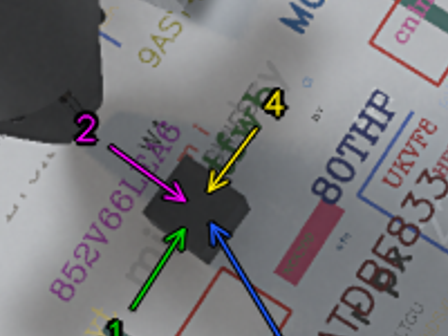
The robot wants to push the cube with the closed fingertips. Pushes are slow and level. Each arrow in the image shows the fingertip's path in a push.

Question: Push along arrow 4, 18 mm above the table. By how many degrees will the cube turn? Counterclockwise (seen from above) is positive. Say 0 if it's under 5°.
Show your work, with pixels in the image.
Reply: The push goes from (256, 128) to (209, 190).
In the image, it goes mostly down.
The center of mass is at (197, 210).
The push's line passes through the center of mass.
Pushing down, through the center of mass, slides it with almost no turn.
Answer: 0
